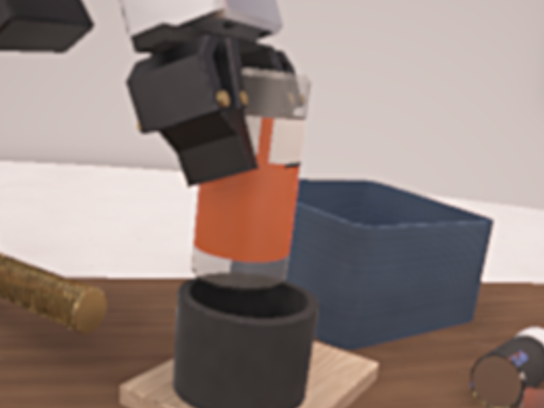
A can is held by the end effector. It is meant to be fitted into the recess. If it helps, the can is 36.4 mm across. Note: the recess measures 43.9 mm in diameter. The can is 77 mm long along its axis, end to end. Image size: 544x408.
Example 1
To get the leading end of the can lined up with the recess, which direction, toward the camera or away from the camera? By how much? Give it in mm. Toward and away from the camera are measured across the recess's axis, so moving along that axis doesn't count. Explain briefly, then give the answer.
Bottom at (238,275), recess at (248,295)
Gap along the axis ≈ 2.2 mm
Pushed straight in, it lands at (237,281)
Its miss has a component of 12.5 px away from the camera
Scale that way ≈ 0.9 px/mm
Offset = 12.5 / 0.9 = 13.9 mm
Answer: Toward, 13.9 mm

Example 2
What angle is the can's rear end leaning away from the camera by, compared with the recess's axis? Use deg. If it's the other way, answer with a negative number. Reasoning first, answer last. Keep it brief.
If it were straight, the can would be seen about 72° from end-on
It's seen about 71° from end-on
Its rear end leans 72 - 71 = 1° toward the camera, so its bottom points away from the camera
Answer: -1
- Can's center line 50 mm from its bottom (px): (252,145)
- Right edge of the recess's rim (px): (308,301)
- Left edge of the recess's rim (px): (188,288)
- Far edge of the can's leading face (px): (239,263)
